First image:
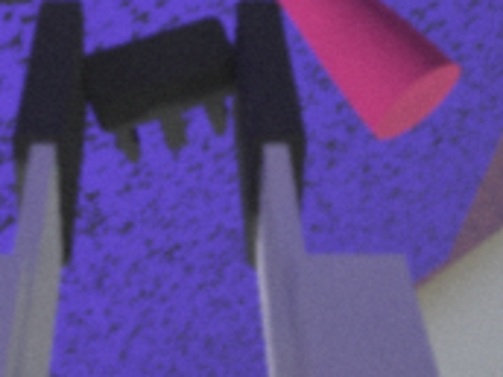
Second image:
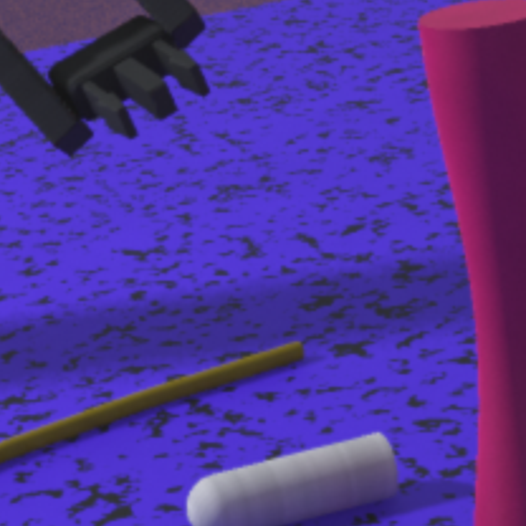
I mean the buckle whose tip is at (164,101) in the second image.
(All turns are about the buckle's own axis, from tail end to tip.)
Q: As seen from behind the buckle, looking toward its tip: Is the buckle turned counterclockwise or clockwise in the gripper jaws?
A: Counterclockwise
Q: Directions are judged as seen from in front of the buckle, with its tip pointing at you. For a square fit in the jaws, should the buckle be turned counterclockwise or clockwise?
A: Counterclockwise
